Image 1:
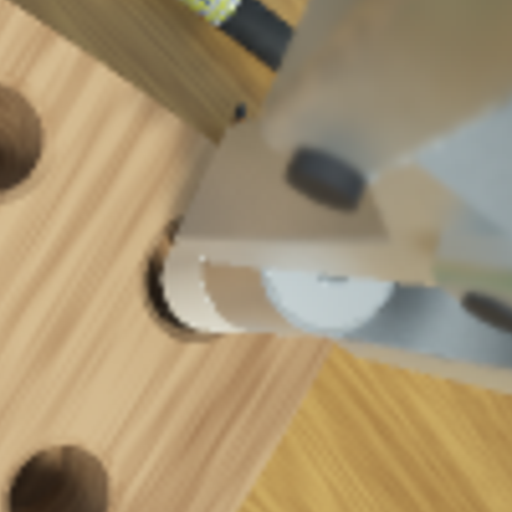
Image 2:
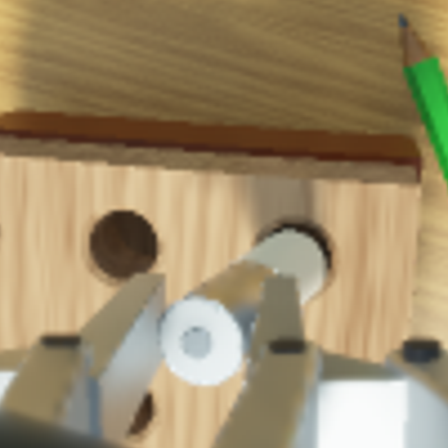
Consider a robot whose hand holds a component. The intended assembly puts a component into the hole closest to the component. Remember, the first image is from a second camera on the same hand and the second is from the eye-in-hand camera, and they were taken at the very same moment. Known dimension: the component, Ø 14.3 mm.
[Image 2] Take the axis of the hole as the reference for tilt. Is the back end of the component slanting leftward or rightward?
It slants leftward.
